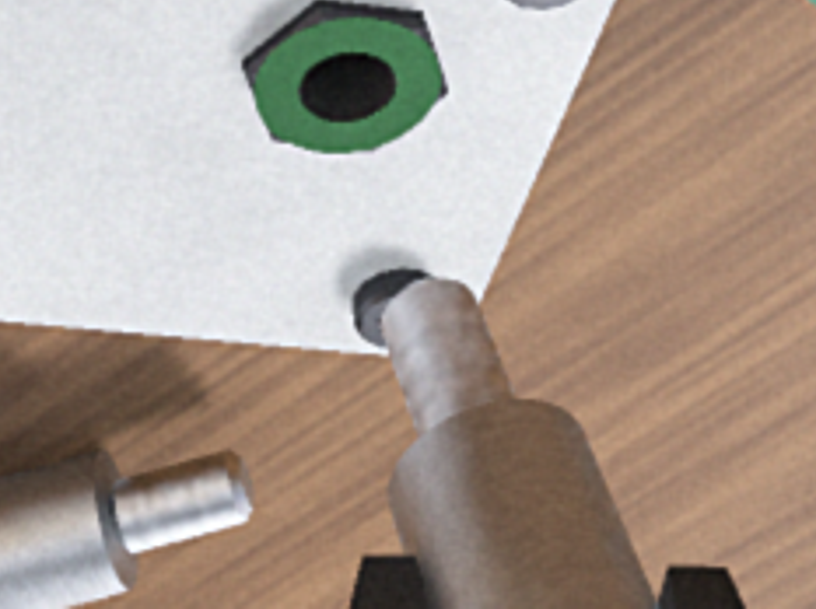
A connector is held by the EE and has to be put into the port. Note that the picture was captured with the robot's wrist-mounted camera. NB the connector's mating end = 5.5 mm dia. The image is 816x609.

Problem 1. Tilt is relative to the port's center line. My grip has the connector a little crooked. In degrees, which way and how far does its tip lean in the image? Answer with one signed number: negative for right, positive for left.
8°

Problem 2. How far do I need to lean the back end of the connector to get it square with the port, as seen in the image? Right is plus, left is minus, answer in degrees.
-8°

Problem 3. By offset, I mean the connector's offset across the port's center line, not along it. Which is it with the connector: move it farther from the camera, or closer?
Move it closer to the camera, 2.8 mm.

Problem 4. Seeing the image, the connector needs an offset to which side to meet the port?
The left

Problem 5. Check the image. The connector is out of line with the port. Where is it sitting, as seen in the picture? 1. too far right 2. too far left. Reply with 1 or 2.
1

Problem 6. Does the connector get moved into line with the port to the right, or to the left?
left
